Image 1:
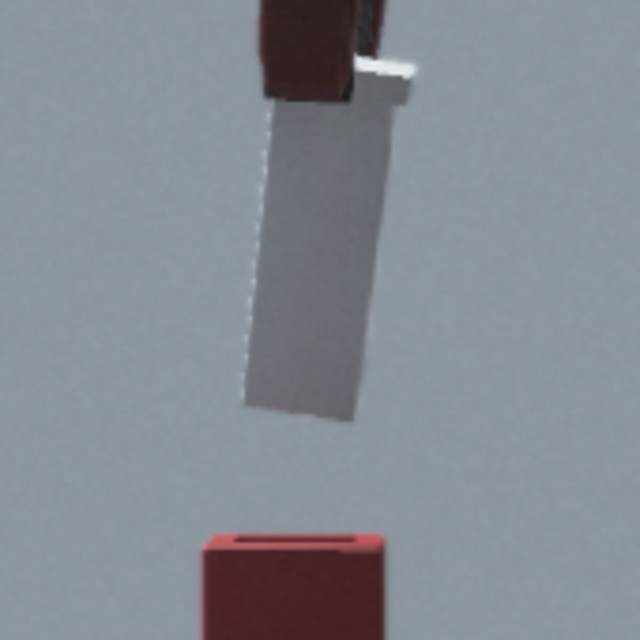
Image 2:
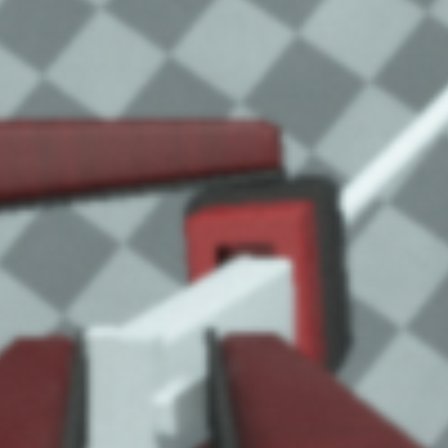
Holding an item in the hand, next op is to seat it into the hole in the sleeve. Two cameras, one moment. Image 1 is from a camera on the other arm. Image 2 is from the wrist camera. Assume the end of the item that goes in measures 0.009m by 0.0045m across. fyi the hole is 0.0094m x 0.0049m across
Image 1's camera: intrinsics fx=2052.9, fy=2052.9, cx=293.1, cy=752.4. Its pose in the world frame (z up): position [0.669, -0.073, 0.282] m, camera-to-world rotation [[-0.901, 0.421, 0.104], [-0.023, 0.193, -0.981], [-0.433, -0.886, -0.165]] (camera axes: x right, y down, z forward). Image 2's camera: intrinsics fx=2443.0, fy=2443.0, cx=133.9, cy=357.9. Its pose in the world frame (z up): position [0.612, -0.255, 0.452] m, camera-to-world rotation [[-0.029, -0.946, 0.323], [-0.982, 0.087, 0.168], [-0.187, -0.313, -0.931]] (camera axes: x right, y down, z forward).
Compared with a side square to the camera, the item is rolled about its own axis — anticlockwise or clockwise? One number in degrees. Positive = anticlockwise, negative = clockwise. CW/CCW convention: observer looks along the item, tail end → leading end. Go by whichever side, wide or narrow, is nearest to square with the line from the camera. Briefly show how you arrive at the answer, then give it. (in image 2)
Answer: Across its leading end, its midline runs from [265, 258] to [268, 374]
Square to the camera, that would run from [233, 266] to [299, 366]
So it's rolled about 35° clockwise
=> -35
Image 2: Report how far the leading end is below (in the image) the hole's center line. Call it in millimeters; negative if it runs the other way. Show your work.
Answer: Leading end at [266, 316], hole at [248, 301]
Gap along the axis ≈ 10.0 mm
Pushed straight in, it lands at [279, 302]
Its miss has a component of 0.8 px toward the bottom of the picture
Scale that way ≈ 12.55 px/mm
Offset = 0.8 / 12.55 = 0.1 mm
=> 0.1
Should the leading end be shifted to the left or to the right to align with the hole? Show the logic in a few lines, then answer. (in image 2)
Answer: Leading end at [266, 316], hole at [248, 301]
Gap along the axis ≈ 10.0 mm
Pushed straight in, it lands at [279, 302]
Its miss has a component of 31.3 px to the right
Scale that way ≈ 12.57 px/mm
Offset = 31.3 / 12.57 = 2.5 mm
=> Left
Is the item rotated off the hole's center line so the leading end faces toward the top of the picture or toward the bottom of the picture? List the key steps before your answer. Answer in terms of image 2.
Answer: Leading end at [266, 316]
20 mm back along its center line: [156, 389]
If it were straight, that would be at [236, 350]
The difference has a component of 42.9 px toward the bottom of the picture
At about 14.67 px/mm, that's 42.9 / 14.67 = 2.9 mm
Its tail end leans asin(2.9 / 20) = 8° that way, so its leading end points toward the top of the picture
=> Up
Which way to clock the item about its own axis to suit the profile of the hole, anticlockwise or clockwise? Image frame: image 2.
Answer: Anticlockwise
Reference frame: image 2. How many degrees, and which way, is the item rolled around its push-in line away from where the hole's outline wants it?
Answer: 5° clockwise.
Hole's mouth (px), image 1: [296, 539]
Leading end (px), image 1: [301, 406]
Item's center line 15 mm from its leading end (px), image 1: [323, 213]
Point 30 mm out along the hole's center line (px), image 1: [296, 135]
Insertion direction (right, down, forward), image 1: [0.00, 0.98, 0.19]
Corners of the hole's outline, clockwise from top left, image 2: [213, 244], [274, 240], [283, 358], [222, 361]
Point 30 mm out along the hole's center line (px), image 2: [199, 348]
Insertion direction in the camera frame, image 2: [0.16, -0.13, 0.98]
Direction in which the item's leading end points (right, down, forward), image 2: [0.42, -0.26, 0.87]
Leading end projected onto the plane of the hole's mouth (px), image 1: [301, 536]
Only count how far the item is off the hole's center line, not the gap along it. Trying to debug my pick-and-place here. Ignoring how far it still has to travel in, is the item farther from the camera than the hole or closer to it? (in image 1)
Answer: Farther
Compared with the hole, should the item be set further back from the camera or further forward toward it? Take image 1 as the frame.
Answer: Further forward
